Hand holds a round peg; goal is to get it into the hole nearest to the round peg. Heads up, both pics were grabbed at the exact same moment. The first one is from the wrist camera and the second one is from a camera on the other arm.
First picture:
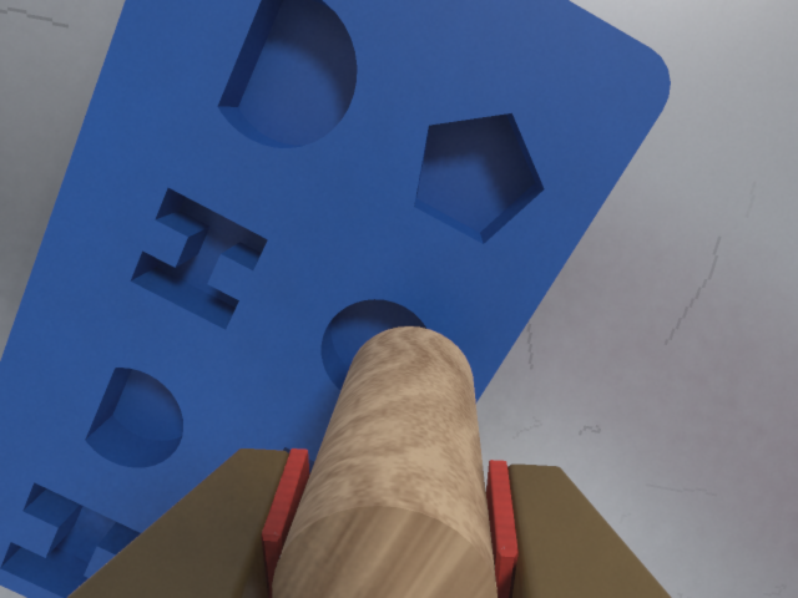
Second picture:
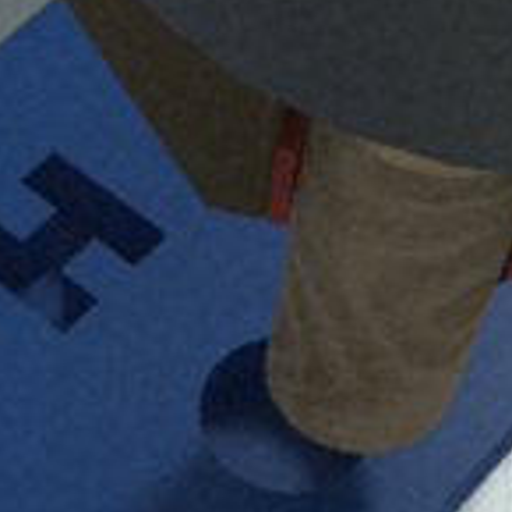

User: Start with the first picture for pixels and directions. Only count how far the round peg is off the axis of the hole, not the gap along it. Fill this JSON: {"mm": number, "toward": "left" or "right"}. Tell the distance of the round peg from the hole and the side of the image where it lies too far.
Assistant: {"mm": 8.1, "toward": "right"}
